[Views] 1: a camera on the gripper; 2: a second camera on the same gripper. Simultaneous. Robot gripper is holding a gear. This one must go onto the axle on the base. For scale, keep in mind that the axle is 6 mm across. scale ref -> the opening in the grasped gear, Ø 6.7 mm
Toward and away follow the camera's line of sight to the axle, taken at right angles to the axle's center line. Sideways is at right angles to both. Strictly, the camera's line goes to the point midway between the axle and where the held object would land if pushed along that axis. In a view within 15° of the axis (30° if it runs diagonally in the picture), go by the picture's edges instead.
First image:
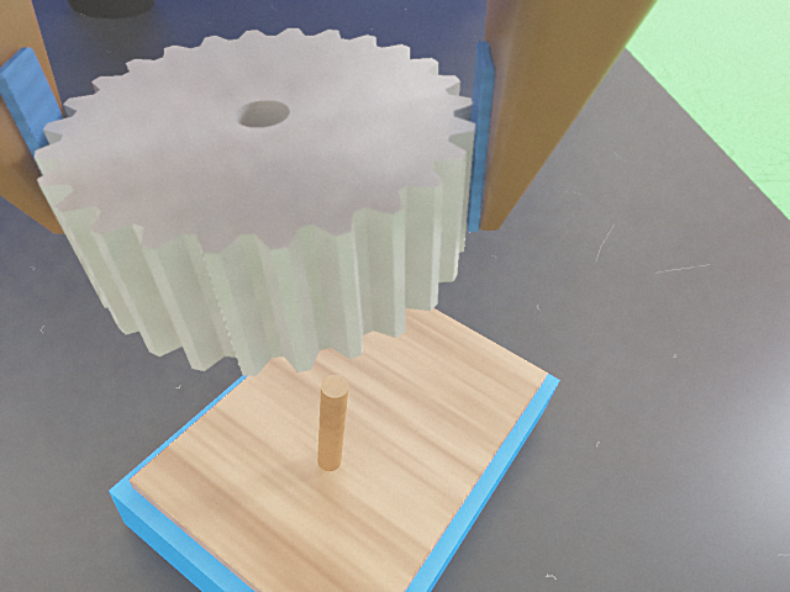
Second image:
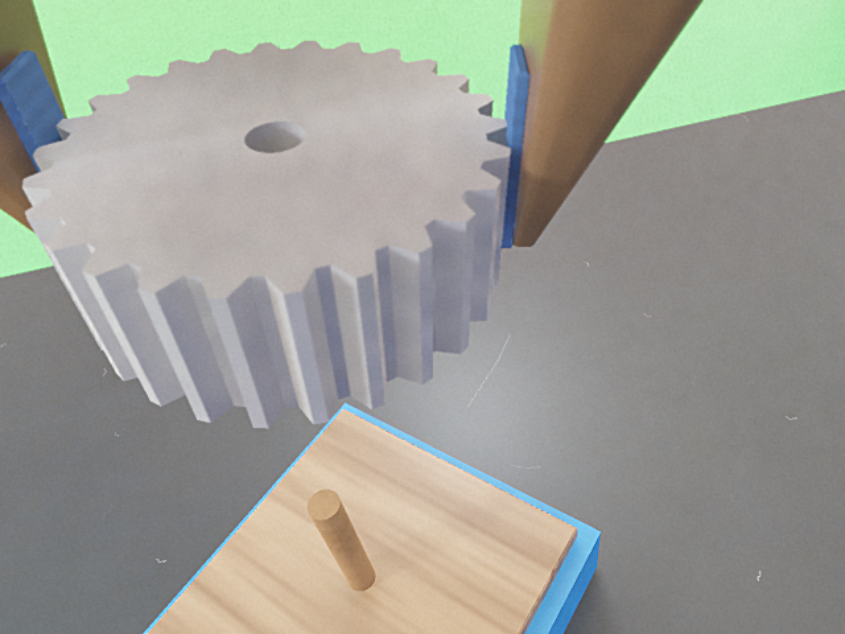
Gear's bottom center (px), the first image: (284, 232)
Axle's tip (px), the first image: (334, 386)
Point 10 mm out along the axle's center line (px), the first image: (337, 356)
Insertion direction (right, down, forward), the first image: [-0.12, 0.68, 0.72]
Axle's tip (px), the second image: (323, 504)
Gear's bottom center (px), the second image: (300, 265)
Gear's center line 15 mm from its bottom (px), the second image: (280, 164)
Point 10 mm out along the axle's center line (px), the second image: (308, 474)
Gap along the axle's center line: 47.7 mm
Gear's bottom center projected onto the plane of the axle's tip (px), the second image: (374, 461)
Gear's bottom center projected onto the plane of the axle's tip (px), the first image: (288, 415)
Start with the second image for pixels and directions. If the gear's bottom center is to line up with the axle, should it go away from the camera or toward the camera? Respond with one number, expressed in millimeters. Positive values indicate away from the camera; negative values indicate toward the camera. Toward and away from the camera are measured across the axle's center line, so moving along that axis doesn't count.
-3.7
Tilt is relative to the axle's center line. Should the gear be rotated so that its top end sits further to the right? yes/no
no
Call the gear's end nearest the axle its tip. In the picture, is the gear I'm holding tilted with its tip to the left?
Yes
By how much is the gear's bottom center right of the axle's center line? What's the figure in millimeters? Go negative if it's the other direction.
11.3
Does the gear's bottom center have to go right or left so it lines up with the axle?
Left
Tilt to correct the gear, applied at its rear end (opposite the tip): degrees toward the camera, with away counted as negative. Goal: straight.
-3.3°
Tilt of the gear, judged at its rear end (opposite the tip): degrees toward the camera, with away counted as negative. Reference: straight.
3.3°
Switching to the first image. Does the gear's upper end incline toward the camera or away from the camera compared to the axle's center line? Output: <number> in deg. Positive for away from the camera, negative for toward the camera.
0.6
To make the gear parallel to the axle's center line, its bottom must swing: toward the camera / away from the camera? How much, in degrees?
Away, 0.6°
